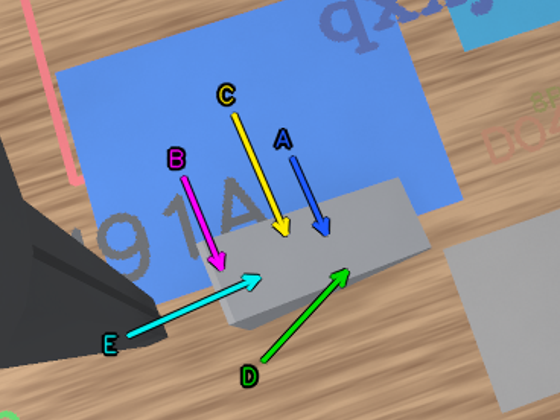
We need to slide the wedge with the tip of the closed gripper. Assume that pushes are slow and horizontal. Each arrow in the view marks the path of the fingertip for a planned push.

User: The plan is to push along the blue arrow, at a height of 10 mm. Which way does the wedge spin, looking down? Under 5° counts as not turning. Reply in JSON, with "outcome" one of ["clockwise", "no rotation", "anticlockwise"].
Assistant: {"outcome": "clockwise"}
